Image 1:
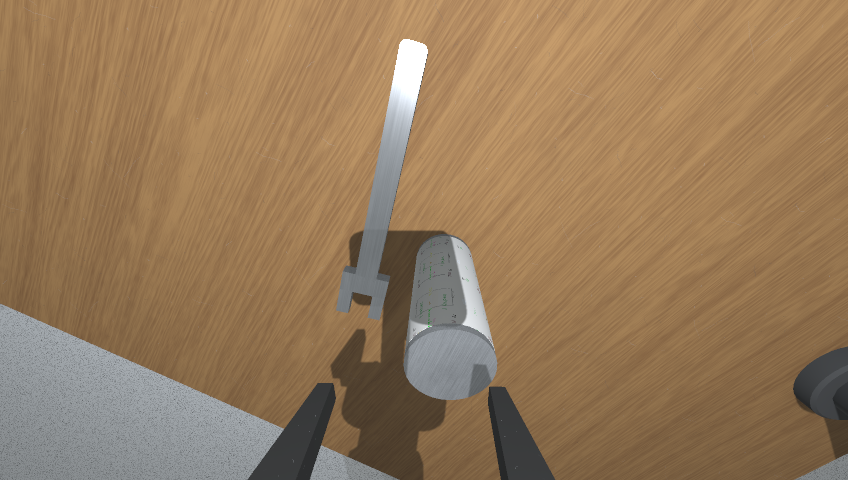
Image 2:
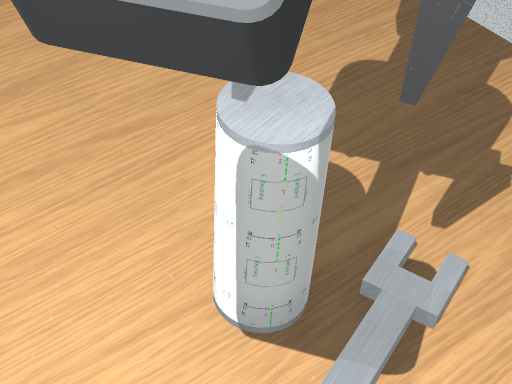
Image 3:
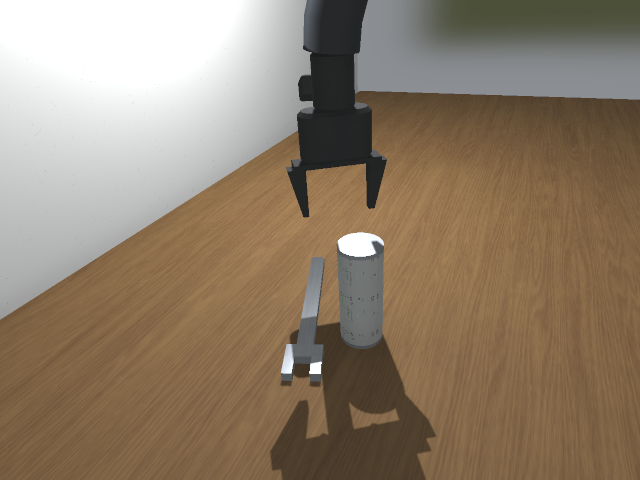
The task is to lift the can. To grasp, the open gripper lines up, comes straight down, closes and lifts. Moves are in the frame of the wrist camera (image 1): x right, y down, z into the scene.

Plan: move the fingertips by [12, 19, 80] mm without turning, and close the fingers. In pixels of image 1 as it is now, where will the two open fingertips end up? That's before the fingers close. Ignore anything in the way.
[384, 361] and [481, 363]

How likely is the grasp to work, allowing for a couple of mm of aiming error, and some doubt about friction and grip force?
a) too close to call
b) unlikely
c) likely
b
